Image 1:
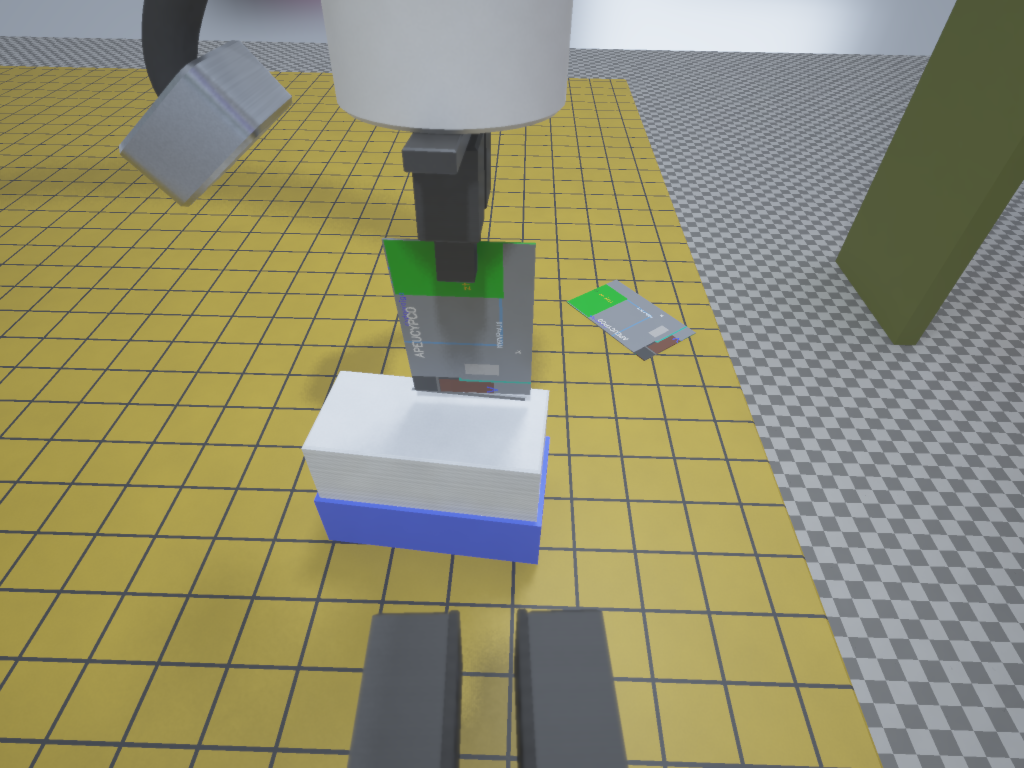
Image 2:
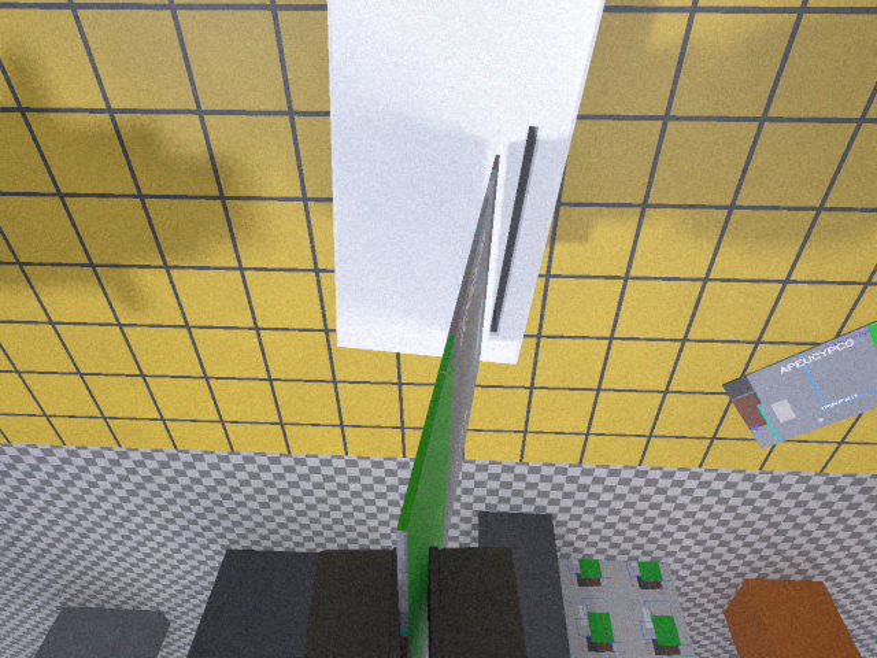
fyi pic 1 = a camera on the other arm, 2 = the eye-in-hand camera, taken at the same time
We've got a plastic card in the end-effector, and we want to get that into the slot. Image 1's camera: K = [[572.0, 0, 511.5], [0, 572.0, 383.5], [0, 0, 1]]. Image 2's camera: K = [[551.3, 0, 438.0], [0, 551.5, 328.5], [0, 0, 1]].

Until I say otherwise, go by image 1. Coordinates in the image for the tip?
(472, 392)

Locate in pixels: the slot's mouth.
(467, 393)

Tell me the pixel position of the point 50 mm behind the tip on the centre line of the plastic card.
(465, 314)

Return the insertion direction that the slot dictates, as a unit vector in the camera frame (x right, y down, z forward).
[-0.01, 0.72, 0.69]

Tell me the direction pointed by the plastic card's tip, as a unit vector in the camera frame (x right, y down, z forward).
[0.00, 0.62, 0.78]

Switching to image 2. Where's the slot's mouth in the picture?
(511, 243)

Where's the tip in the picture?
(487, 268)

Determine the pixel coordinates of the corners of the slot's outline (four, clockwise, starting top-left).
(529, 128), (538, 129), (497, 332), (489, 332)

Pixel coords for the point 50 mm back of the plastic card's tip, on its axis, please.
(454, 428)

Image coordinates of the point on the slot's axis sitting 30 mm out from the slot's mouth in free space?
(519, 320)

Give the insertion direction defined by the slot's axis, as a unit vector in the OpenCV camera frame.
[0.05, -0.62, 0.78]

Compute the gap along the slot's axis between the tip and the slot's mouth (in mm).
6.6 mm

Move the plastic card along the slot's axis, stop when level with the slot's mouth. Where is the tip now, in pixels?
(486, 253)

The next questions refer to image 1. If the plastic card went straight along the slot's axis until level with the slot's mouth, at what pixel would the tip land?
(473, 402)

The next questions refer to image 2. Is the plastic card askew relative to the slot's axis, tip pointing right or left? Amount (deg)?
Right, 7 degrees

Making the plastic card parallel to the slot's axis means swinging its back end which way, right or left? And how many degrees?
Right, 7 degrees

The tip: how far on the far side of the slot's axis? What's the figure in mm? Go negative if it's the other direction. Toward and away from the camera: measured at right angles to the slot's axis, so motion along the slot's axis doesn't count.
+2.1

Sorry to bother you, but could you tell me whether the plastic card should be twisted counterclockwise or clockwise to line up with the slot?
Clockwise

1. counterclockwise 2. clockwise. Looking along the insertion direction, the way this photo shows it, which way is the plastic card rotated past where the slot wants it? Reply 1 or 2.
1

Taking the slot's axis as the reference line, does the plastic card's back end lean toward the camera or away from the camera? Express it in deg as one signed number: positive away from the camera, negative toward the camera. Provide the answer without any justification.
-2

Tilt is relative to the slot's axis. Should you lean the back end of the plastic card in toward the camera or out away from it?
away

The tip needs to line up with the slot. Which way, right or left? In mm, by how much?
Right, 6.0 mm

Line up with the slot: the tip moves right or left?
Right

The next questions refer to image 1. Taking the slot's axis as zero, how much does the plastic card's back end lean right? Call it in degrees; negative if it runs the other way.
-2

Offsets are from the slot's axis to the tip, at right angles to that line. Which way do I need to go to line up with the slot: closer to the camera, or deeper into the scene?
Deeper into the scene.

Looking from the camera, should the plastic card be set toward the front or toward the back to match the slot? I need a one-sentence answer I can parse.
It should be set toward the back.
